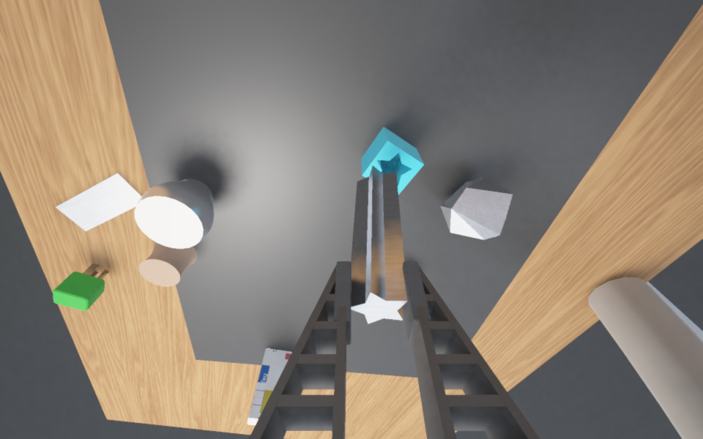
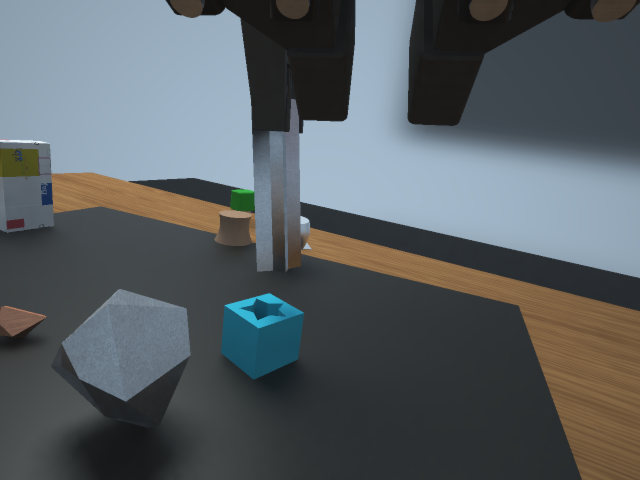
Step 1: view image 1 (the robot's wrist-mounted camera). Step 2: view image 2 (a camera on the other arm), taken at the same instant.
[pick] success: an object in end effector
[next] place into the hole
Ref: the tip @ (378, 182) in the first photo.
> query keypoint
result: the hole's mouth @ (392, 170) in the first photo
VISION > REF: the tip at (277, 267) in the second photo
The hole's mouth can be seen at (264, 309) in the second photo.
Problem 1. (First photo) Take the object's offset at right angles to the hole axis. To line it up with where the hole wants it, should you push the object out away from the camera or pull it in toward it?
Push out
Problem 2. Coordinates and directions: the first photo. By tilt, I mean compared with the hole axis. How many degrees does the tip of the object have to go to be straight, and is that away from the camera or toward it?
7.4°, away from the camera
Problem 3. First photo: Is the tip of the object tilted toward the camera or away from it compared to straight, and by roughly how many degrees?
Toward the camera, 7.4°
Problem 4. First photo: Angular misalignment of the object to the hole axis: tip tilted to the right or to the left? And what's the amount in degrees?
right, 5.5°
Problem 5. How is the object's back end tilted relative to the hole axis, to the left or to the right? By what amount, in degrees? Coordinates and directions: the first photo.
left, 5.5°
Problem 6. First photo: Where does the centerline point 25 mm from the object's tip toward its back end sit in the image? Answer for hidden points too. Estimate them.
(378, 205)
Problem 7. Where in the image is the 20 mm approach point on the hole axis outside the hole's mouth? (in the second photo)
(267, 278)
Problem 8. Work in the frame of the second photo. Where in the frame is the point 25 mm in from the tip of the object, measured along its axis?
(276, 227)
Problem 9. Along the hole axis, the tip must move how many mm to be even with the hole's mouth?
23.0 mm
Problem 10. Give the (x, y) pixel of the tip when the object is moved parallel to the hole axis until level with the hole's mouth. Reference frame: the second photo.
(273, 301)
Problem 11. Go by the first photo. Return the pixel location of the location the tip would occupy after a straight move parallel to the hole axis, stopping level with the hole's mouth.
(375, 168)
